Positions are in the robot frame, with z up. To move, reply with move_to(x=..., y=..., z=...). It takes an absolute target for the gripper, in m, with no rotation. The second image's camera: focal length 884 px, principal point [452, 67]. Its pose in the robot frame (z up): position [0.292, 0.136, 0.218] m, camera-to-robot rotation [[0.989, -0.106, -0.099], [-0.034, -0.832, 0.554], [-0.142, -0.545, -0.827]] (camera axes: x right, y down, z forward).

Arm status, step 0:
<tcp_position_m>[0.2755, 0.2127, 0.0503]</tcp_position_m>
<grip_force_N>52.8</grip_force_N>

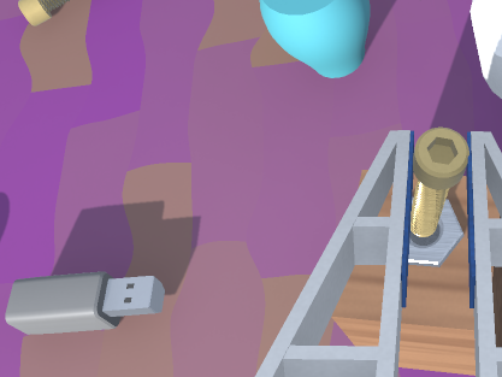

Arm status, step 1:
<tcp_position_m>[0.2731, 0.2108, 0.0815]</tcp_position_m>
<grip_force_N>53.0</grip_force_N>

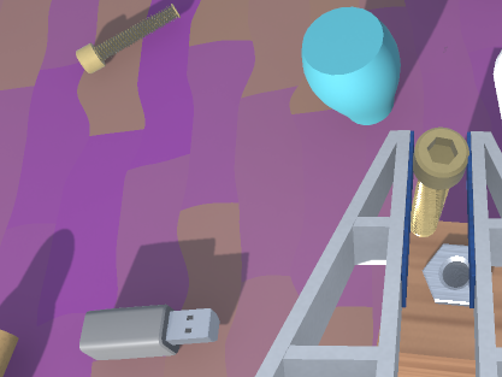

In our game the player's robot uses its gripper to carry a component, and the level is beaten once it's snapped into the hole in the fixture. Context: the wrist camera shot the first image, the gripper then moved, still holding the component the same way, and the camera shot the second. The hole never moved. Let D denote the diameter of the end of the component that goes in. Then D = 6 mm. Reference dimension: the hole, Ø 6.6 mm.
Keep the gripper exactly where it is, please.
move_to(x=0.2731, y=0.2108, z=0.0815)
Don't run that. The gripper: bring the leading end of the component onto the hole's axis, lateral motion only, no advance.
move_to(x=0.2751, y=0.2131, z=0.0815)
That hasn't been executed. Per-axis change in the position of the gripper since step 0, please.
[-0.0024, -0.0019, 0.0312]
